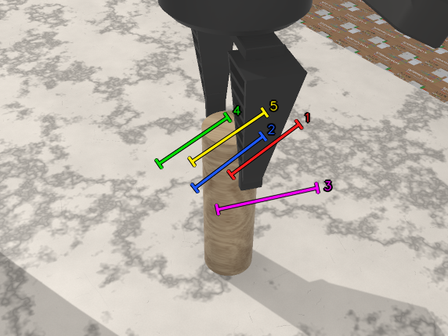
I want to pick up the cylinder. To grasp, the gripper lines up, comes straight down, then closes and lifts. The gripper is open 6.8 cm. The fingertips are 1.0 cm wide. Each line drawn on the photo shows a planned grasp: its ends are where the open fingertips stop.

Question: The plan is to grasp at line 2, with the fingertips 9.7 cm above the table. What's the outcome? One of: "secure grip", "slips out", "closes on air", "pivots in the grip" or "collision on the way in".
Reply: secure grip
